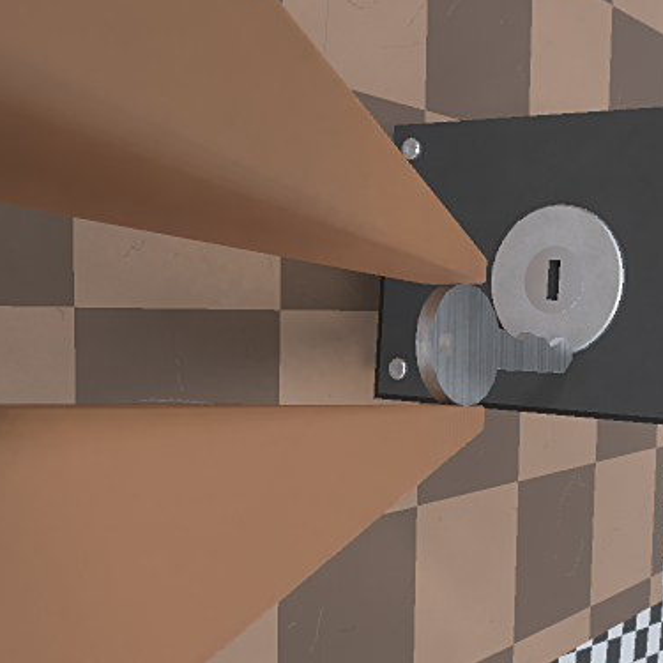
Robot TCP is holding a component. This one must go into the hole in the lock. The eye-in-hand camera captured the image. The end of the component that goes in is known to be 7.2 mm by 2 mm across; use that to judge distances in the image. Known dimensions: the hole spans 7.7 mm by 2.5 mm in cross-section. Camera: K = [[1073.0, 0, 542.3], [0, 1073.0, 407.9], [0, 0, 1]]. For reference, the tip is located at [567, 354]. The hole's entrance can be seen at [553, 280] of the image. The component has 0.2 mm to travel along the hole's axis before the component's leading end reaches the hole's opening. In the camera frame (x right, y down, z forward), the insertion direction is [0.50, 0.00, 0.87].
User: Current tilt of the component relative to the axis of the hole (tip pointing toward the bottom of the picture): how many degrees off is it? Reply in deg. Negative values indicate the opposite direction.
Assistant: 0

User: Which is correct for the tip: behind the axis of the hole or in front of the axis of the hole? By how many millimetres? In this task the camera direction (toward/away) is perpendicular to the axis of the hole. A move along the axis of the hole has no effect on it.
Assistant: In front, 5.6 mm

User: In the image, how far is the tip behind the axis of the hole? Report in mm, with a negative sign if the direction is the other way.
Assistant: -5.6
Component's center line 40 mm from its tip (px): [447, 343]
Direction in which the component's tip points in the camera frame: [0.50, 0.00, 0.87]
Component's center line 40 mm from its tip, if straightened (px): [447, 343]
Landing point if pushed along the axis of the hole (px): [567, 354]
